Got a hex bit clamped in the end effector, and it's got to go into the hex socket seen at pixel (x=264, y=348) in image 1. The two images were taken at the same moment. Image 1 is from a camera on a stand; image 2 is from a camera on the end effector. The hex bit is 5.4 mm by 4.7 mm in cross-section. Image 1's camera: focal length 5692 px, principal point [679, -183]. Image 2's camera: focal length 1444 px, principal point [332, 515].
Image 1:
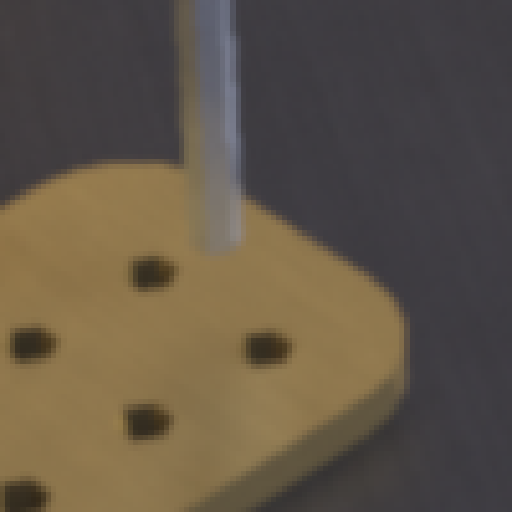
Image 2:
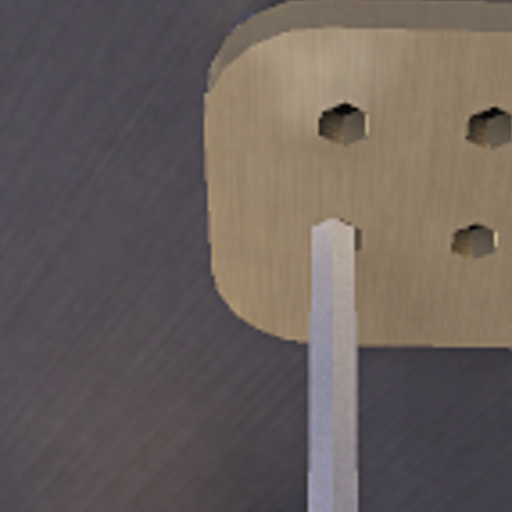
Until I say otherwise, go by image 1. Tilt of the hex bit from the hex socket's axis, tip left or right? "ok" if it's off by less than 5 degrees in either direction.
ok
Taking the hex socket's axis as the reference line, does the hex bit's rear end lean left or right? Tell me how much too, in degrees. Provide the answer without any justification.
1 degree left
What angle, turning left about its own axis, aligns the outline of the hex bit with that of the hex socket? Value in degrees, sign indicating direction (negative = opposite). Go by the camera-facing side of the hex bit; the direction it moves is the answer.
+2
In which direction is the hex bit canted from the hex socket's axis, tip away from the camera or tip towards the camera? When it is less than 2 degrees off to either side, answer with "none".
none
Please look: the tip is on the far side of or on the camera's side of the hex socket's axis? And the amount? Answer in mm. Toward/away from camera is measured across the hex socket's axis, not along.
6.5 mm to the far side
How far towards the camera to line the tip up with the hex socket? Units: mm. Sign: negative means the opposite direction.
+6.5
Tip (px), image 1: [215, 242]
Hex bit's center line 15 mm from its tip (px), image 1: [209, 121]
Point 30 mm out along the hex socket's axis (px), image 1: [260, 110]
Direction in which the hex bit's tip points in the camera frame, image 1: [0.00, 0.84, 0.55]
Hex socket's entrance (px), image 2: [344, 125]
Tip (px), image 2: [332, 233]
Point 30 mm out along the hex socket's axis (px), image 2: [343, 329]
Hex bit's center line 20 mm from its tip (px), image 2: [332, 376]
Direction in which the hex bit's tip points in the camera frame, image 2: [0.00, -0.84, 0.55]
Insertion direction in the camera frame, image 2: [0.01, -0.82, 0.57]
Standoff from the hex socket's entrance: 8.6 mm
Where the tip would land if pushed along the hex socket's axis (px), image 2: [333, 180]
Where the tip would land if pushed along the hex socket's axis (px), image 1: [217, 309]
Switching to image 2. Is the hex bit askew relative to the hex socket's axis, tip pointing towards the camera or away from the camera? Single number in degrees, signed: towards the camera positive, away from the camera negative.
+2
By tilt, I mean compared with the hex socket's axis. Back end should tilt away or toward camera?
toward
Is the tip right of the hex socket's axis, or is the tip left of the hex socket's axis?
Left
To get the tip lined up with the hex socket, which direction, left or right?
Right
